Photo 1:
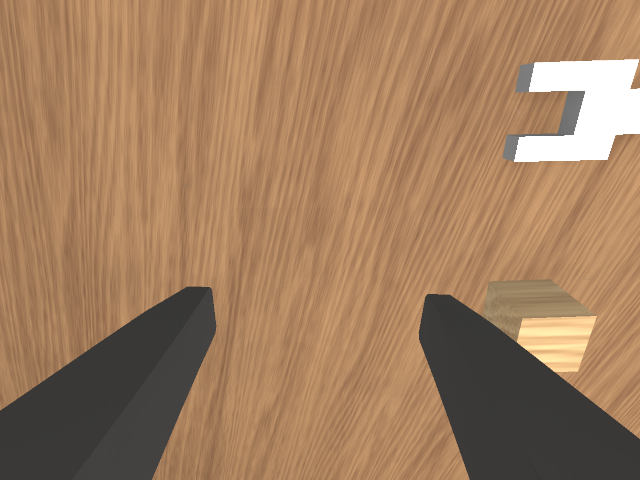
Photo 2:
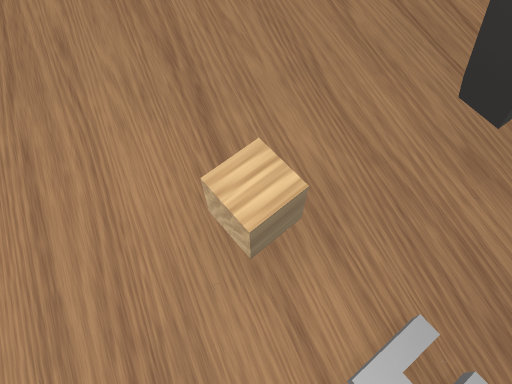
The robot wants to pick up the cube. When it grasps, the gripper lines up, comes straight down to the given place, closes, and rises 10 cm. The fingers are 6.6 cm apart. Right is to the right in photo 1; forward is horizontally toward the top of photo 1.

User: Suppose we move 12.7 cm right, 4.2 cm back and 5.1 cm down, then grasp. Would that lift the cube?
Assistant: No
